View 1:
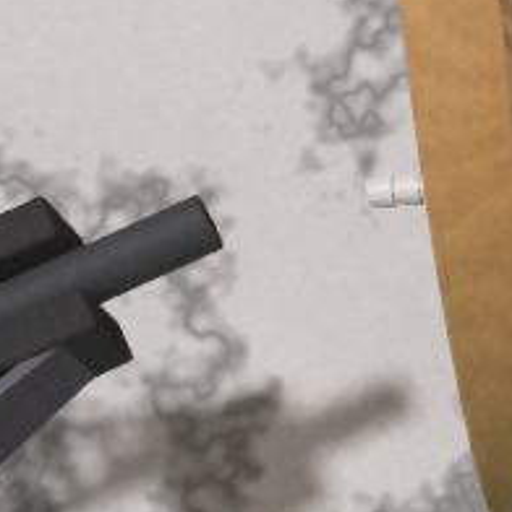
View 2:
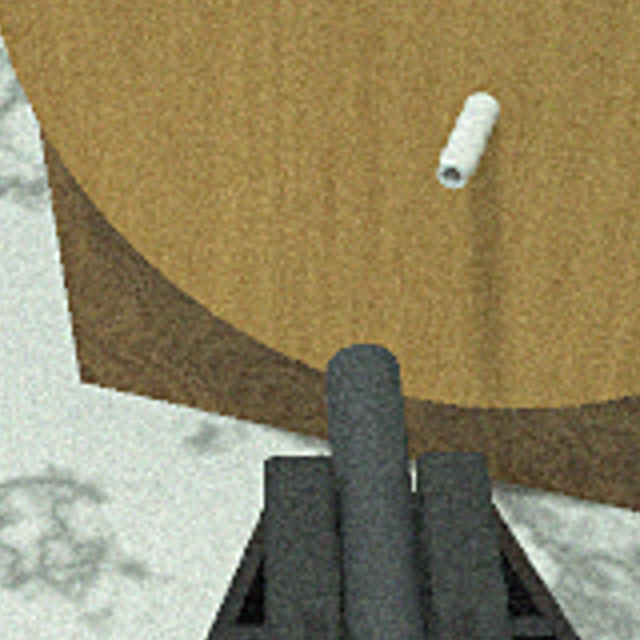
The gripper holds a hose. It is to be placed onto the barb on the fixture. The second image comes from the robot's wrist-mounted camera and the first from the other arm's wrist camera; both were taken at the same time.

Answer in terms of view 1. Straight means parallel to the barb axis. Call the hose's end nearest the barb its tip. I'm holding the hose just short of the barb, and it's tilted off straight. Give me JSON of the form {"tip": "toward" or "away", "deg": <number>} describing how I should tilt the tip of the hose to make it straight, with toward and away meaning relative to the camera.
{"tip": "toward", "deg": 9}

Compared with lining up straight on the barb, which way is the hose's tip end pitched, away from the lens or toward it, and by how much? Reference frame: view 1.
Away from the lens, 9°

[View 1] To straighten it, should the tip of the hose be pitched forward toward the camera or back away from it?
The tip should be pitched forward toward the camera.

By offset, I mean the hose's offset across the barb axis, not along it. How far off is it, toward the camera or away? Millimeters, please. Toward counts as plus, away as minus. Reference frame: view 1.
-10 mm

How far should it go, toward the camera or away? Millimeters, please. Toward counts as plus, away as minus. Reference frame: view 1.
+10 mm

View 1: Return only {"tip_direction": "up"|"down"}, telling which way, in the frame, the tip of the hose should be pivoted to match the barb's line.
{"tip_direction": "down"}

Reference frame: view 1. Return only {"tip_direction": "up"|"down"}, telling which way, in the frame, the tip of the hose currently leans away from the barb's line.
{"tip_direction": "up"}

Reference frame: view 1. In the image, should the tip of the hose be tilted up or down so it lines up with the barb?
down

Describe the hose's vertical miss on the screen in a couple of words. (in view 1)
Too far down
